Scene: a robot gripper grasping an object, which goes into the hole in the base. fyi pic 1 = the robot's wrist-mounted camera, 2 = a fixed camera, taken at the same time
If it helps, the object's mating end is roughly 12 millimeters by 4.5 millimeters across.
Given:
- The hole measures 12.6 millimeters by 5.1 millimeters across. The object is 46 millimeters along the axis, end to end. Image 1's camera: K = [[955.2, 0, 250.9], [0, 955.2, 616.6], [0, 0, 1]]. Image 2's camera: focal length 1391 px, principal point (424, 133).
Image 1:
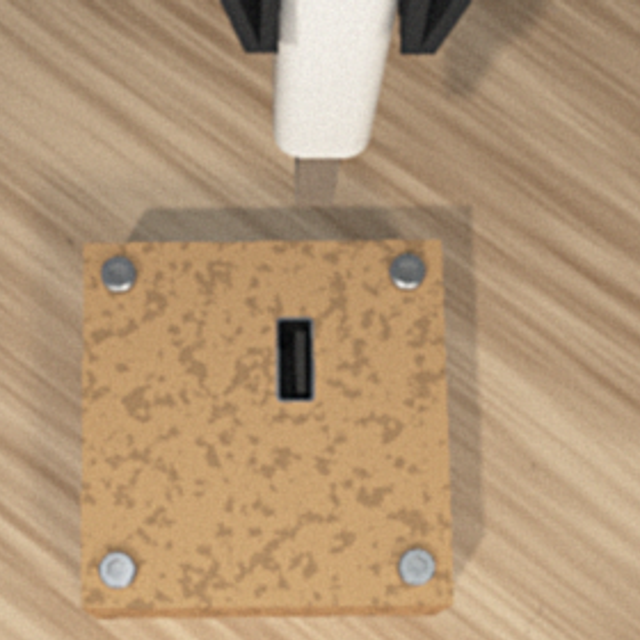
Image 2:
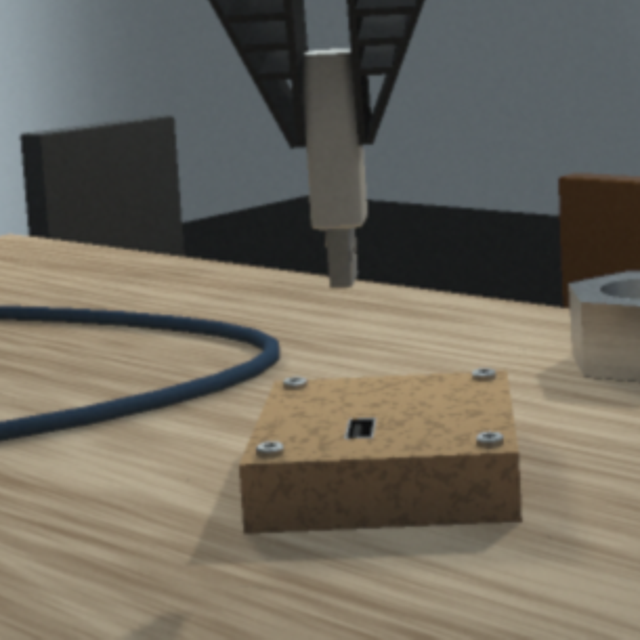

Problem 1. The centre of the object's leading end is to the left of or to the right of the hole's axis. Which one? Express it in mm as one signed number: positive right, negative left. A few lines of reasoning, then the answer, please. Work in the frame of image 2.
Bottom at (343, 281), hole at (360, 428)
Gap along the axis ≈ 33.8 mm
Pushed straight in, it lands at (353, 446)
Its miss has a component of 8.2 px left
Scale that way ≈ 4.88 px/mm
Offset = 8.2 / 4.88 = 1.7 mm
Final answer: -1.7
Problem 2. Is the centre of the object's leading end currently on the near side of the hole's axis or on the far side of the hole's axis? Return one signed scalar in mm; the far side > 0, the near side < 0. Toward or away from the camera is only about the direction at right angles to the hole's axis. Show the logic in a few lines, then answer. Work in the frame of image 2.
Image 2: bottom at (343, 281), hole at (360, 428)
Image 1: bottom at (313, 158), hole at (295, 359)
Let g be the gap along the axis, d the offset away from image 2's camera, and s the offset to the right in image 2
s ≈ -1.7 mm
In image 2 it looks 28.6 mm out along the axis: 0.95 g + 0.31 d = 28.6
In image 1 it looks 22.9 mm out along the axis: 0.37 g - 0.91 d - 0.21 s = 22.9
Solving: g = 33.7 mm, d = -11.1 mm
Final answer: -11.1
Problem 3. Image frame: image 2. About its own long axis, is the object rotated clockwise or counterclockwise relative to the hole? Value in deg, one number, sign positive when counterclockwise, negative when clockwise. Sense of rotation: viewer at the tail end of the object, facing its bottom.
-1
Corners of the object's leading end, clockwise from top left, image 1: (294, 110), (332, 111), (332, 207), (294, 206)
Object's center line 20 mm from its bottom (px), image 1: (327, 37)
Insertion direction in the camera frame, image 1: [0.00, 0.11, 0.99]
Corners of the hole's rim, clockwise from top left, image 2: (350, 419), (374, 418), (371, 437), (346, 438)
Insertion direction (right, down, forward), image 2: [0.05, 0.99, 0.11]
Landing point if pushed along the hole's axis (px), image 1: (298, 288)
